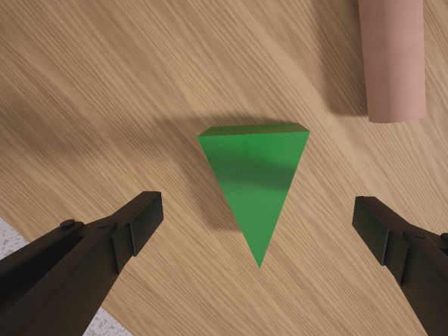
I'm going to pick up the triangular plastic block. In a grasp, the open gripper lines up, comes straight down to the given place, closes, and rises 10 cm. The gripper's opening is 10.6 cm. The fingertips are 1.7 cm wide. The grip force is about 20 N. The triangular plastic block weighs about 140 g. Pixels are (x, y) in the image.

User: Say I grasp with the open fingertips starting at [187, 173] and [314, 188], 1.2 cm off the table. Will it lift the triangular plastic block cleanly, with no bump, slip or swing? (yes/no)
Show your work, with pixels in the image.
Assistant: Way in: clear.
The fingers overlap it by 2.8 cm from their tips.
Width at the pads: 4.8 cm
Once gripped, the pads press on it about 20° from head-on.
Weight: about 140 g
Center of mass: [255, 173], 1.0 cm horizontally from the middle of where it's gripped
The pads can hold that.
Answer: yes
